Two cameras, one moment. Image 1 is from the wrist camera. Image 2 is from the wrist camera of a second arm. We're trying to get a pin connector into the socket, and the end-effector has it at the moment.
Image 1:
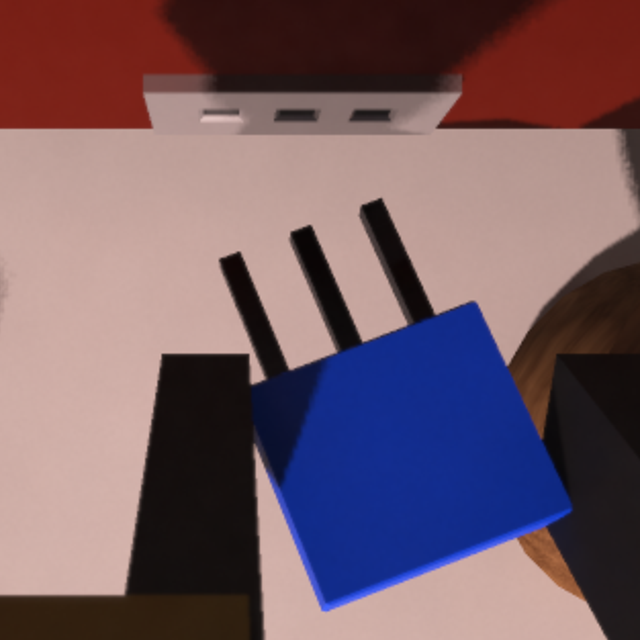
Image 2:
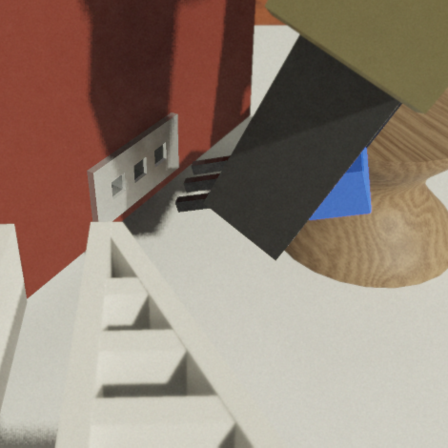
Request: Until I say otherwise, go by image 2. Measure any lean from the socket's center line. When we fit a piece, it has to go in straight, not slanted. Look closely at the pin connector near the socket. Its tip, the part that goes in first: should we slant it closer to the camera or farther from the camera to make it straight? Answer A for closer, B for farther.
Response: B
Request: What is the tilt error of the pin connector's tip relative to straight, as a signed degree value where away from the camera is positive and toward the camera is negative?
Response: -7°
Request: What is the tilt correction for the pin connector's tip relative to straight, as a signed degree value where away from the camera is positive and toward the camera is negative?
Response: +7°
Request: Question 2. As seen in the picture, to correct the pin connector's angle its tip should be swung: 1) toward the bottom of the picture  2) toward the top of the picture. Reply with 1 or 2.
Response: 2
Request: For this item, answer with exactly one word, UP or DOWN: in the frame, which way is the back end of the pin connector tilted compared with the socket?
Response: UP
